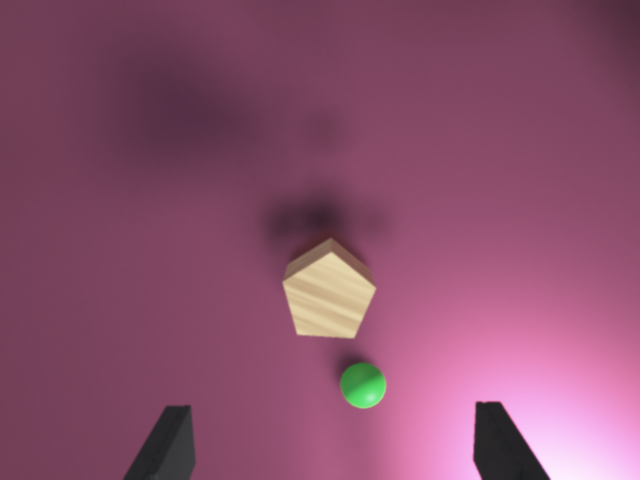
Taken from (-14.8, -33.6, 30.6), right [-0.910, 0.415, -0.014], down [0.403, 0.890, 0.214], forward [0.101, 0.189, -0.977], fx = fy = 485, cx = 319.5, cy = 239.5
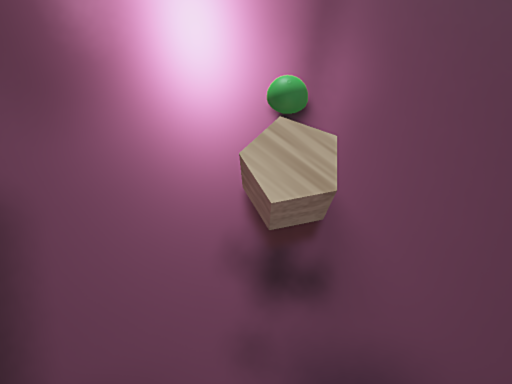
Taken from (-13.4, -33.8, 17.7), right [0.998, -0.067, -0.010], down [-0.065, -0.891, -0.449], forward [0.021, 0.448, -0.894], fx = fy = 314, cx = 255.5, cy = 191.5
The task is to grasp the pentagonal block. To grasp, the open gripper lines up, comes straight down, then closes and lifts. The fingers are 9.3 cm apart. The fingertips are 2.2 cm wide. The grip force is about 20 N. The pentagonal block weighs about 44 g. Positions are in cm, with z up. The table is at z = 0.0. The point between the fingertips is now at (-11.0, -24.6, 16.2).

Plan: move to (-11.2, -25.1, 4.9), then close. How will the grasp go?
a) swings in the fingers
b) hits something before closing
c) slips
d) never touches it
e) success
d

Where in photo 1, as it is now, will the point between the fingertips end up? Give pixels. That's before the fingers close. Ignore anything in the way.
(330, 302)

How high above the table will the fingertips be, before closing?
4.9 cm

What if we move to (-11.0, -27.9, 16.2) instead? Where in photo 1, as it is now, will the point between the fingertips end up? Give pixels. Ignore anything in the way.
(290, 348)

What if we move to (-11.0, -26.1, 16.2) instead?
(314, 396)

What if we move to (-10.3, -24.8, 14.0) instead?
(312, 400)
